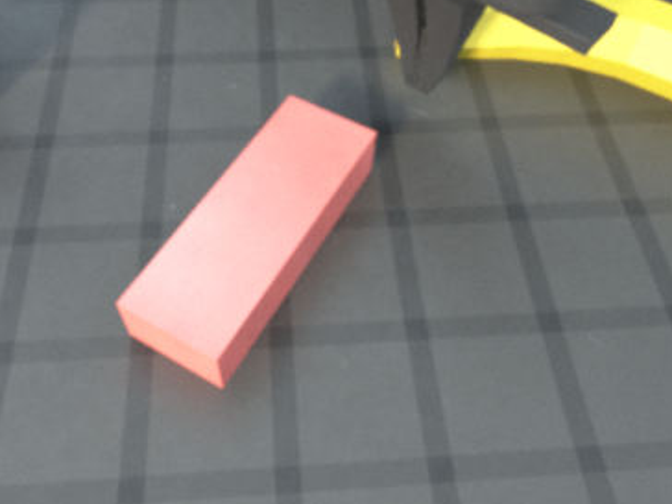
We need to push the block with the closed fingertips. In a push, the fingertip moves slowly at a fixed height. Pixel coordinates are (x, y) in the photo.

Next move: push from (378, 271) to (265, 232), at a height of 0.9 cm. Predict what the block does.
It slides along with almost no turn.
